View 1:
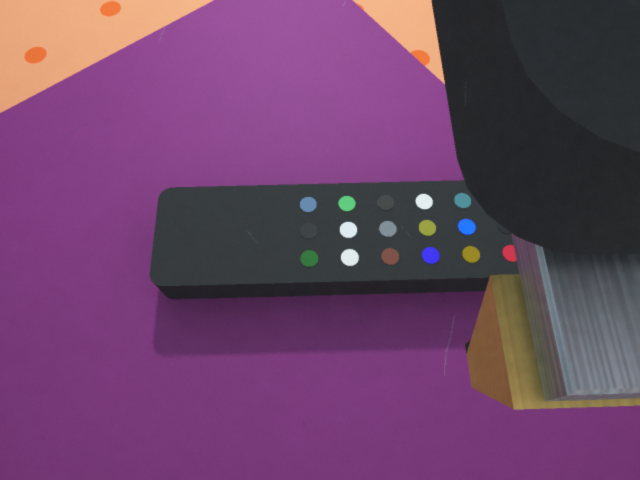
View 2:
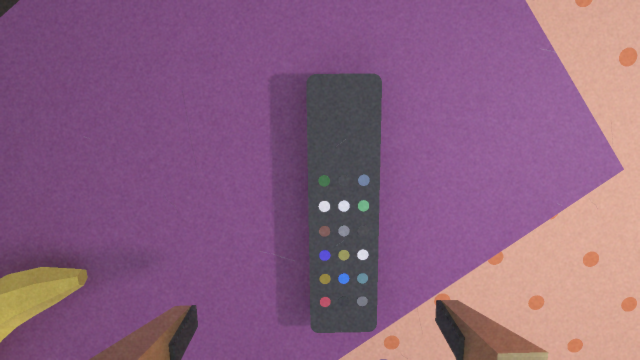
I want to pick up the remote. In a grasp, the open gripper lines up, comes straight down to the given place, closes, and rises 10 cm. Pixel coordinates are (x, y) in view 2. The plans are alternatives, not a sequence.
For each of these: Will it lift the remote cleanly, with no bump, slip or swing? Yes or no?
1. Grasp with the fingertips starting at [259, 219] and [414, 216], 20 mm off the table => No
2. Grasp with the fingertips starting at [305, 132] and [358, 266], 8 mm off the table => No
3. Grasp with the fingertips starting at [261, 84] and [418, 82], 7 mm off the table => Yes
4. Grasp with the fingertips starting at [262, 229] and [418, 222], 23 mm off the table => No
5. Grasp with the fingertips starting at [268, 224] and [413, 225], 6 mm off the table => Yes
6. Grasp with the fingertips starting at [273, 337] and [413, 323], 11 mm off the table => No
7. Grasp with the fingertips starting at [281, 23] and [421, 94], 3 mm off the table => No
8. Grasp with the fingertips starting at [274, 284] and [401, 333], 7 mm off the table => Yes
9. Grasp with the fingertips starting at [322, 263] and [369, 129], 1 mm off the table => No
